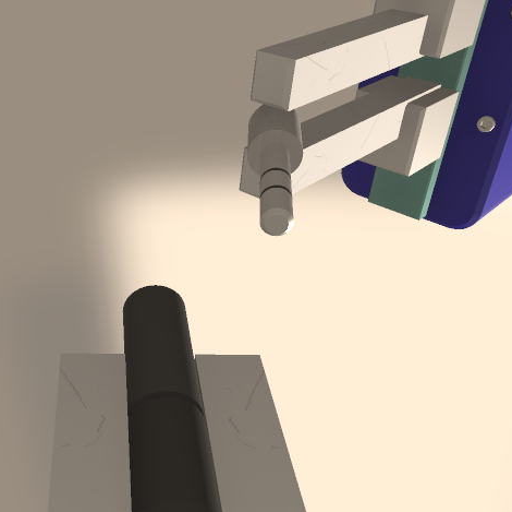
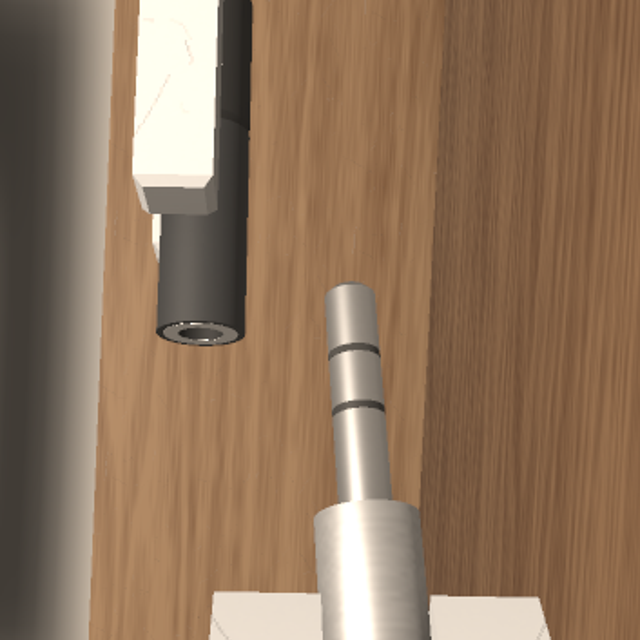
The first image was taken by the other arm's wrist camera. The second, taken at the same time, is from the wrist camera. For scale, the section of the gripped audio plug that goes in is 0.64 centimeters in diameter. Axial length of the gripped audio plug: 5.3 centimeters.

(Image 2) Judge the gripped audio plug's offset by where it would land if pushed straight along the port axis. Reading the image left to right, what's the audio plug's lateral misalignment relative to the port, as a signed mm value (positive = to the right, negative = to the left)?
+20.0 mm

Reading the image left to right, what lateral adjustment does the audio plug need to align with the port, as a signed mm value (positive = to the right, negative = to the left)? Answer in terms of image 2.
-20.0 mm

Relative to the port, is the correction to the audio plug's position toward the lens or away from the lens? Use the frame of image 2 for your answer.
Away from the lens

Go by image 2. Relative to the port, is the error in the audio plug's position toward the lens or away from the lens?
Toward the lens

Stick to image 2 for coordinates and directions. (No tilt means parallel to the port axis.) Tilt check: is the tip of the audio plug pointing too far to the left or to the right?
left

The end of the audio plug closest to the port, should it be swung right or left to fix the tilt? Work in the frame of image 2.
It should be swung right.

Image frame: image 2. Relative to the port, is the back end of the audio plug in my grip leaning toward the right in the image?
Yes

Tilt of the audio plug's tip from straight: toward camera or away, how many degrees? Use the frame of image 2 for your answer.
Away, 11°

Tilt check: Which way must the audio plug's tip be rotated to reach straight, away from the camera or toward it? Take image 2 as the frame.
The tip must be rotated 11° toward the camera.

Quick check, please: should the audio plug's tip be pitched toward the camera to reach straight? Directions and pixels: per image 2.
Yes
